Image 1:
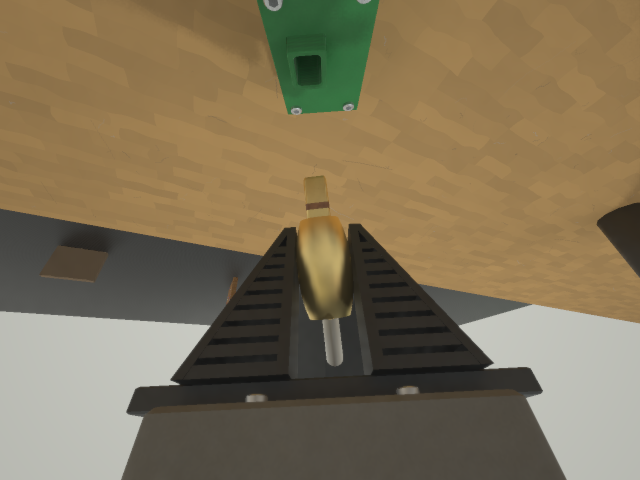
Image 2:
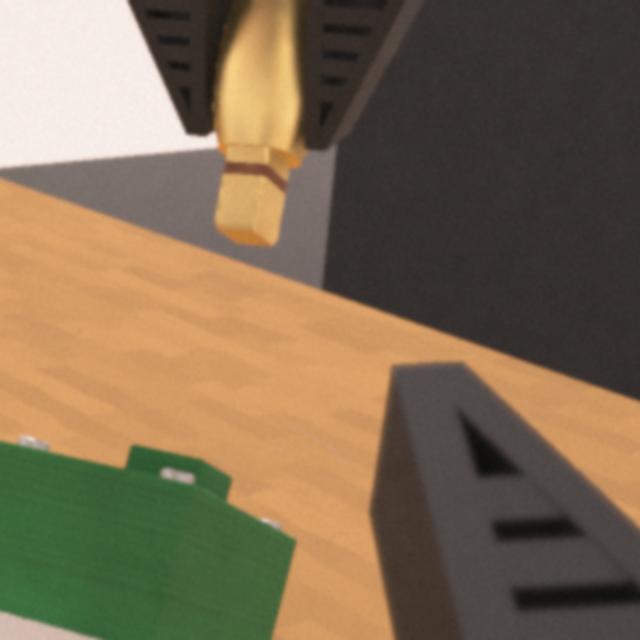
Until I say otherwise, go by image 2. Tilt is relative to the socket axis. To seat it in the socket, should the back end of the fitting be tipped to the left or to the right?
right
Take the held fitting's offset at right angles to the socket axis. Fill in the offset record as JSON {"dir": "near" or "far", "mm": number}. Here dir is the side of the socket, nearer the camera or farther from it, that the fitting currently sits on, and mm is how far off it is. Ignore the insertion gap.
{"dir": "far", "mm": 1.6}
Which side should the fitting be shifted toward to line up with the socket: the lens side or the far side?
the lens side
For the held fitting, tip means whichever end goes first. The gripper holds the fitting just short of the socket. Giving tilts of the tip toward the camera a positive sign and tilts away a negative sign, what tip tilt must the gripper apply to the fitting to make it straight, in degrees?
+4°
